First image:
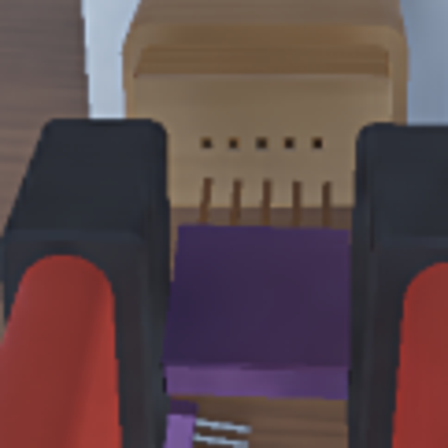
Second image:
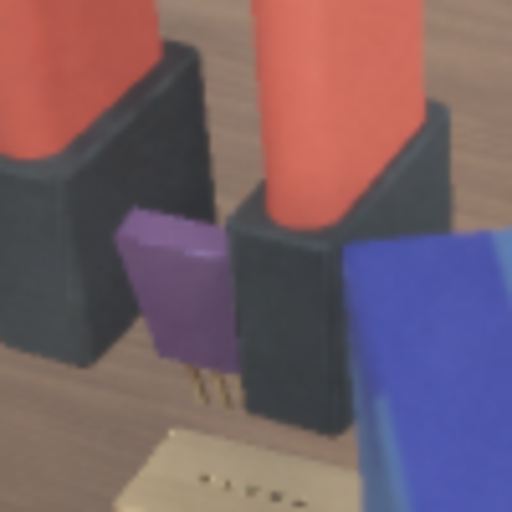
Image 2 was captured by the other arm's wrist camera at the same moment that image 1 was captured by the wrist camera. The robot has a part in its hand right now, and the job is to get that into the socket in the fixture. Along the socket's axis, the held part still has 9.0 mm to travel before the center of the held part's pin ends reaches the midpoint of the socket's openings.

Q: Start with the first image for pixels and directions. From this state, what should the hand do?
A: Tilt the part's tail end 14° toward the camera, pivoting on its tip. Move the part 0.8 mm left. Then push it straight in.
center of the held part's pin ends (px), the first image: [267, 183]
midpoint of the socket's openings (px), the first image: [261, 143]
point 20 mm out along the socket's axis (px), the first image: [252, 248]
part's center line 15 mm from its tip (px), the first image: [259, 307]
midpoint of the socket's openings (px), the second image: [251, 490]
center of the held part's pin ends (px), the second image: [252, 414]
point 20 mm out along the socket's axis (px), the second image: [230, 314]
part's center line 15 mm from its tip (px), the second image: [215, 301]
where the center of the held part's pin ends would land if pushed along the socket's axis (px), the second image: [261, 490]
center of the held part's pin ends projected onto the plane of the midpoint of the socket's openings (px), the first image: [271, 140]
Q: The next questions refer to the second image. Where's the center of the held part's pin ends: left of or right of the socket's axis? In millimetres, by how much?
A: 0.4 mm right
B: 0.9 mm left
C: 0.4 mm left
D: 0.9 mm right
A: D
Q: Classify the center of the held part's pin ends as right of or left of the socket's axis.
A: right
